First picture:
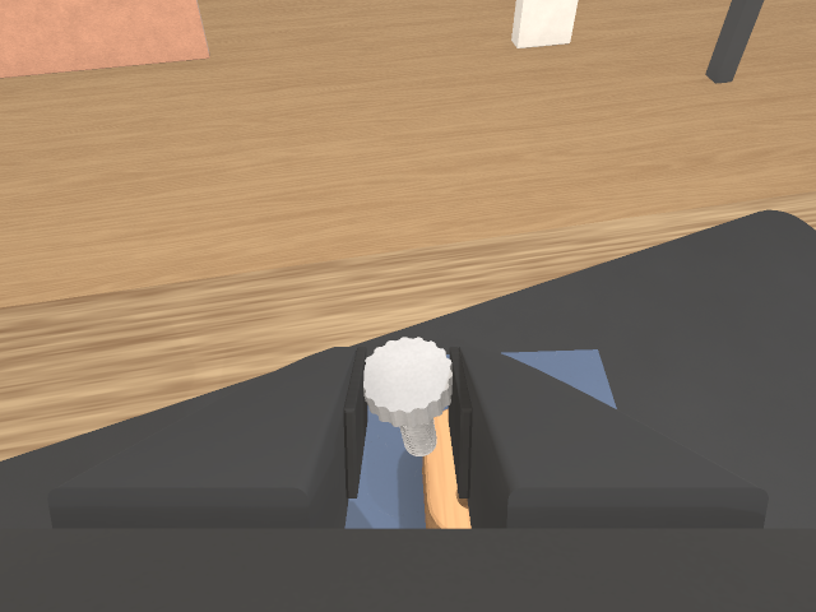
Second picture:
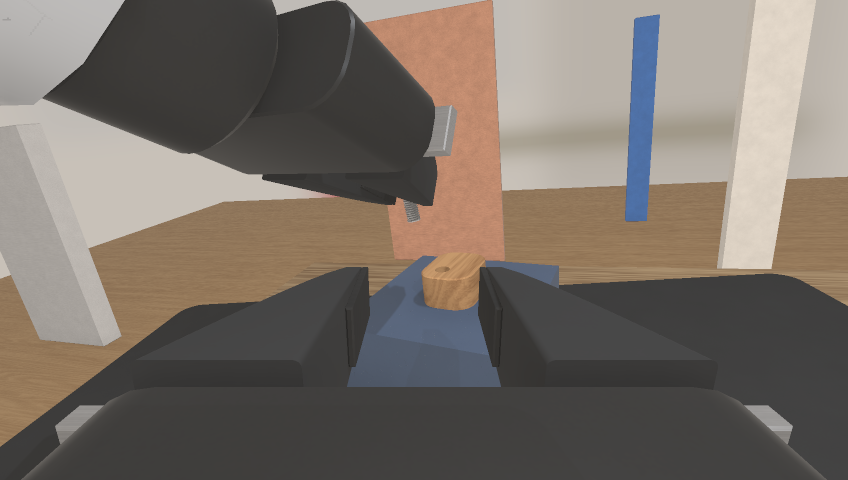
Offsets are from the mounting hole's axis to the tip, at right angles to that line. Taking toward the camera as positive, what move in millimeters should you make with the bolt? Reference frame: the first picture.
-3.5 mm

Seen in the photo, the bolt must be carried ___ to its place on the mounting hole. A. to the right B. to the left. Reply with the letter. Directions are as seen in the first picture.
A

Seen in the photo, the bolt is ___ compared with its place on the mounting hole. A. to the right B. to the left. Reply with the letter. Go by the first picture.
B

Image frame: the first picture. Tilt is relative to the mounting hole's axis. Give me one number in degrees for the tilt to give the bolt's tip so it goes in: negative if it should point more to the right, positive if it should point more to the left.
+6.9°

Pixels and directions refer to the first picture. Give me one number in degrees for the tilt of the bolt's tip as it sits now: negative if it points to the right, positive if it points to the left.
-6.9°

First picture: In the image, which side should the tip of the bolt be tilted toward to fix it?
Left
